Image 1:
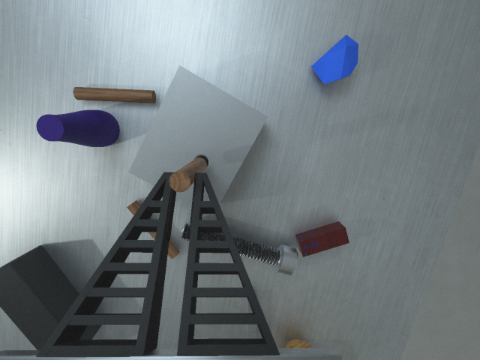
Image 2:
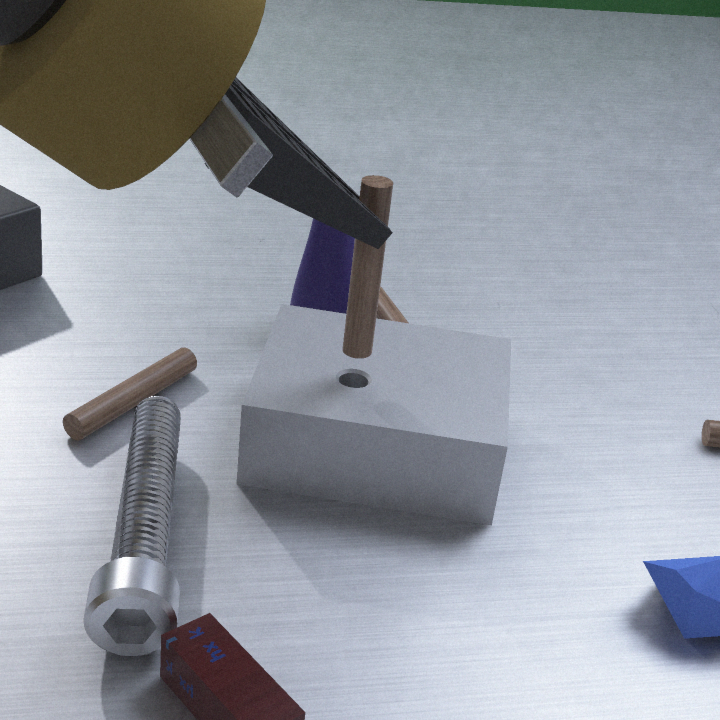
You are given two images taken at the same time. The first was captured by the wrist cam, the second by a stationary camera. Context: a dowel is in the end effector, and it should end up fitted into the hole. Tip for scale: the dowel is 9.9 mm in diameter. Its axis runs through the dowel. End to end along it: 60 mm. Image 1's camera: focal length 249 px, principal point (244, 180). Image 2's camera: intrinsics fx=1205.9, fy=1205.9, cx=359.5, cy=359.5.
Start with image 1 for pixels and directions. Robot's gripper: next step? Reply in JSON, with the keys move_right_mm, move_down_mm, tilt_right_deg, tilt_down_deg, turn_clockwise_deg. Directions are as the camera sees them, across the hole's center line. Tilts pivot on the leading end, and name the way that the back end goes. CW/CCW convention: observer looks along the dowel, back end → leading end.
{"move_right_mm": -0.1, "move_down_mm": 0.0, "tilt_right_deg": 0, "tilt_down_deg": 0, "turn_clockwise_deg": 0}
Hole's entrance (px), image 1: (201, 162)
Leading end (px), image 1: (199, 164)
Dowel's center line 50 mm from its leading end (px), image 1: (184, 177)
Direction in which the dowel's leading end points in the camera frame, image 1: [-0.03, -0.20, 0.98]
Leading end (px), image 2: (357, 350)
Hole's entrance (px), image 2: (353, 378)
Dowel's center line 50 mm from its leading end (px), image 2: (373, 212)
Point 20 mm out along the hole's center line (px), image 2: (360, 326)
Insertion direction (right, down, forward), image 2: [-0.11, 0.86, 0.51]
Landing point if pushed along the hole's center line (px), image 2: (353, 378)
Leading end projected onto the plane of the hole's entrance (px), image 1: (201, 162)
